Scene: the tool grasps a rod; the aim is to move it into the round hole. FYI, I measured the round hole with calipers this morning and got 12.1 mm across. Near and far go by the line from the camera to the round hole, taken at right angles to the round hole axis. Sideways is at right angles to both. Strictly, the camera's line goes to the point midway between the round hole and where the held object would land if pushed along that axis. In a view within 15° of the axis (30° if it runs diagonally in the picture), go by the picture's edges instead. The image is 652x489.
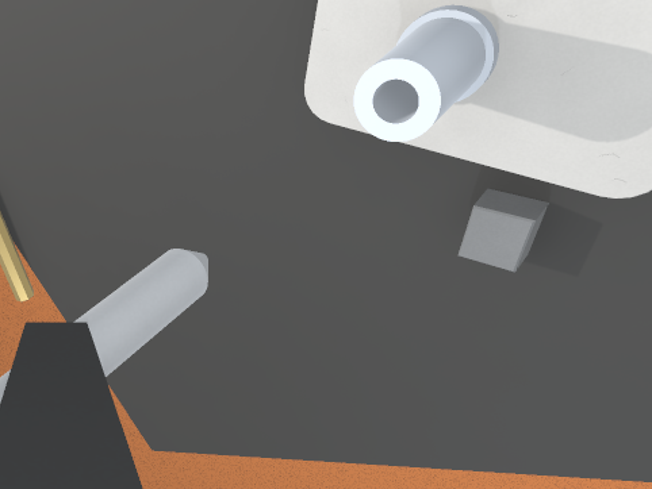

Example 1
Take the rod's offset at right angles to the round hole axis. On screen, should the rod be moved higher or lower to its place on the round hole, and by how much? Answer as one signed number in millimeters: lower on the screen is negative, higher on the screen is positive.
-3.3 mm

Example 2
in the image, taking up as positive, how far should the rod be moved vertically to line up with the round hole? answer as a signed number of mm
-3.3 mm

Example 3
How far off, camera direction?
1.4 mm too far from the camera.

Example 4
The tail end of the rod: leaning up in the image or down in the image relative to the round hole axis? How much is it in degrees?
up, 2.3°

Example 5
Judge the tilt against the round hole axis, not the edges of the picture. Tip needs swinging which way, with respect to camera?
Toward the camera.

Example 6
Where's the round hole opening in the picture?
(395, 101)

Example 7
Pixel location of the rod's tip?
(202, 258)

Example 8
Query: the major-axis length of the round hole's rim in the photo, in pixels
46 px

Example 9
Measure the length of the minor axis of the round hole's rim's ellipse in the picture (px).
44 px

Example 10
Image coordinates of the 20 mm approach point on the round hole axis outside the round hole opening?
(359, 134)

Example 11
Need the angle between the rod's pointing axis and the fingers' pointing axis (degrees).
43.3°

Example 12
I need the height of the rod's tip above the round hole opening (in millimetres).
83.8 mm

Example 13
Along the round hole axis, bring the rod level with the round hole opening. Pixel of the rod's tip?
(382, 96)
